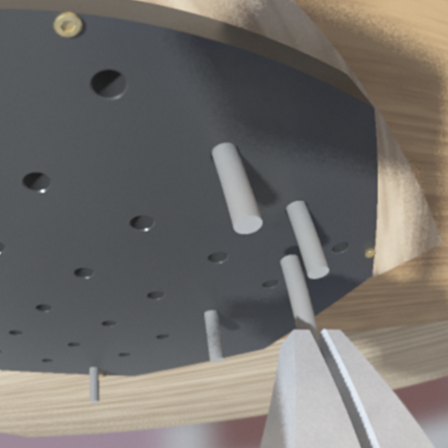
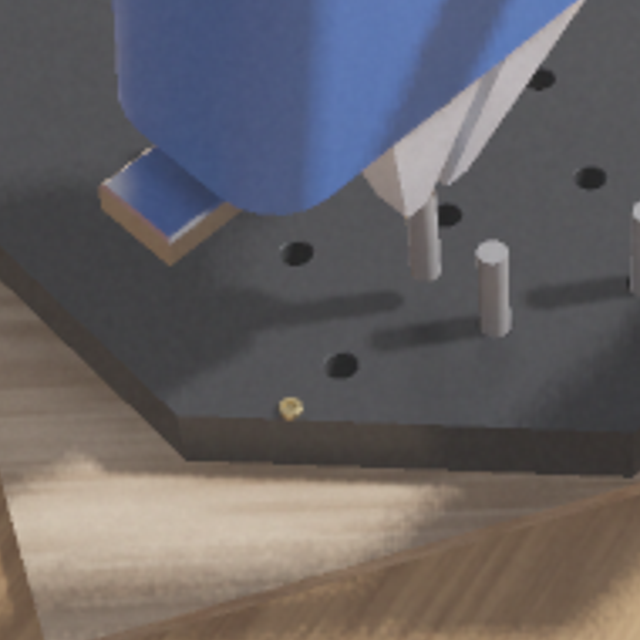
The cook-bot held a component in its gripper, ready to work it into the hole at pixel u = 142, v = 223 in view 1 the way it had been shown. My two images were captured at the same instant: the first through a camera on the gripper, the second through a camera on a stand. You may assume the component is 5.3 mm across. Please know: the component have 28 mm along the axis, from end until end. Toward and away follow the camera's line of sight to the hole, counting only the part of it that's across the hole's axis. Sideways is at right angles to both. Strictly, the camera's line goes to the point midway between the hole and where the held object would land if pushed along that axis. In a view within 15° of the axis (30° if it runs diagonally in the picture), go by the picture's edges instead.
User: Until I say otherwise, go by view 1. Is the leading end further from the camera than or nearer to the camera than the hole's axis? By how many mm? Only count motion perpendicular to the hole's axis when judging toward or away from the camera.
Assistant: Further, 20.6 mm

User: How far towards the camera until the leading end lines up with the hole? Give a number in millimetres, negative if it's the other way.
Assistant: 20.6

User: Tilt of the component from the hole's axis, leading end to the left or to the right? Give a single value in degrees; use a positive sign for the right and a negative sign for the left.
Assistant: 0

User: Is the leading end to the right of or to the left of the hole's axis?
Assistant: Right

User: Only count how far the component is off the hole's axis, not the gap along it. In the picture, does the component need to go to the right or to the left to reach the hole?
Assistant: It needs to go to the left.

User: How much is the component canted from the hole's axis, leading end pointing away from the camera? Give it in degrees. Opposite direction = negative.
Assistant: 0
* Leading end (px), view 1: (289, 260)
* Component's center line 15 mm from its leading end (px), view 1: (303, 311)
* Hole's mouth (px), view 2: (589, 177)
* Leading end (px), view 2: (425, 270)
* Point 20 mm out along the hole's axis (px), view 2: (591, 96)
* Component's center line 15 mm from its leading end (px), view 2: (421, 210)
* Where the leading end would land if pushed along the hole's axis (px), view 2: (427, 295)
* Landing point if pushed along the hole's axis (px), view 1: (283, 240)
